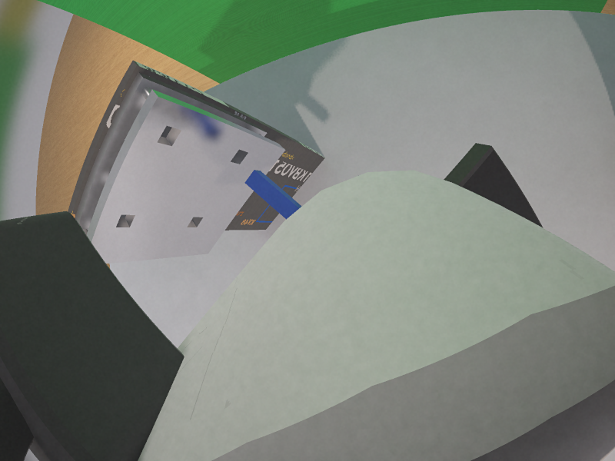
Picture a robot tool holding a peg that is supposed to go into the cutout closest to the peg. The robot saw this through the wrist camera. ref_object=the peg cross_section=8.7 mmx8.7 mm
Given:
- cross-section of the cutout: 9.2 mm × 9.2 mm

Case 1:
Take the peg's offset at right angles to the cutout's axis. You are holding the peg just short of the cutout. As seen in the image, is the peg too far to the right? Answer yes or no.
No
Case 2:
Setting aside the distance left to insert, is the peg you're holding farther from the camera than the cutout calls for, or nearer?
Nearer
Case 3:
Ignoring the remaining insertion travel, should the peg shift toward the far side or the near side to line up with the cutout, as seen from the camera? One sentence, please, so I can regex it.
It should shift toward the far side.
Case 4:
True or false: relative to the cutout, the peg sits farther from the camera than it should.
False
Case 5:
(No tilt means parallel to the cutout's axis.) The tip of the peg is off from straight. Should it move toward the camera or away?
away
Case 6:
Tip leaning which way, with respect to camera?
Toward the camera.
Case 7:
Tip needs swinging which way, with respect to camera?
Away from the camera.
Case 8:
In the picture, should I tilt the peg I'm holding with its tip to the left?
No
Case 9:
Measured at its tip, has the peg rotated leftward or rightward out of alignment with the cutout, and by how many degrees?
Leftward, 6°
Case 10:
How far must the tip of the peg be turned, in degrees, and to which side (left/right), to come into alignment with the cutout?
6 degrees, right
